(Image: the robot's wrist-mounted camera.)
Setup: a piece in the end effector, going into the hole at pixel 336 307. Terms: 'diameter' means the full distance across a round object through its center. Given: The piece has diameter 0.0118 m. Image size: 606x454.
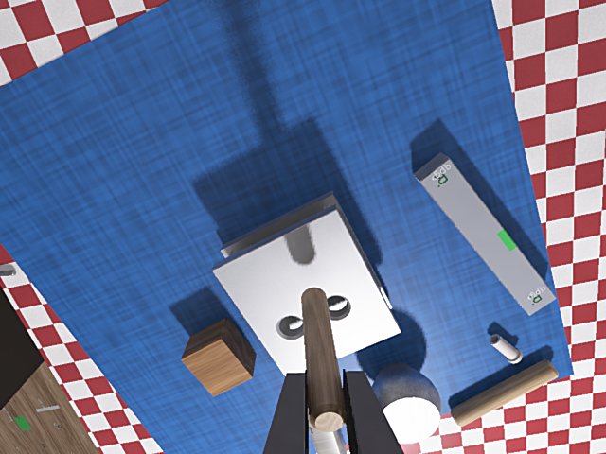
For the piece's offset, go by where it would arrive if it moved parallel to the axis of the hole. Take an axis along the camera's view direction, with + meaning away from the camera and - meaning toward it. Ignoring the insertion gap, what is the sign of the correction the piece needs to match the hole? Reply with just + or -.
+

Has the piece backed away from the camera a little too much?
No

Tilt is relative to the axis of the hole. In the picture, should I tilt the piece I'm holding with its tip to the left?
No

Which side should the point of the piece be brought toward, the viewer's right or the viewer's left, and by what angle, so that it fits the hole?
The viewer's right, 2°

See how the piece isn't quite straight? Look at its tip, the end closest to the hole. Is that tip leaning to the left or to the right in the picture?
Left

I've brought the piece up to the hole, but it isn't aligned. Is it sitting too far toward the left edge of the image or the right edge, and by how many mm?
The left edge, 10 mm
